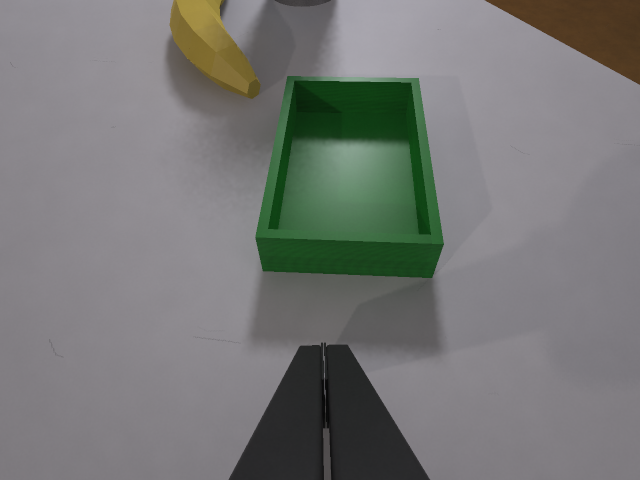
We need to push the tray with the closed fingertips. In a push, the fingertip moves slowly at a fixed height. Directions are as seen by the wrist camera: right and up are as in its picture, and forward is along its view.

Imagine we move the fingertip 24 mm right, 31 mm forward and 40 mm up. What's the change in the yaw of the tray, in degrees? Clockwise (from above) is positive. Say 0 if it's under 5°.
-8

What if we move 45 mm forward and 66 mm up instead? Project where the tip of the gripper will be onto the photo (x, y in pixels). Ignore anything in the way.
(323, 176)
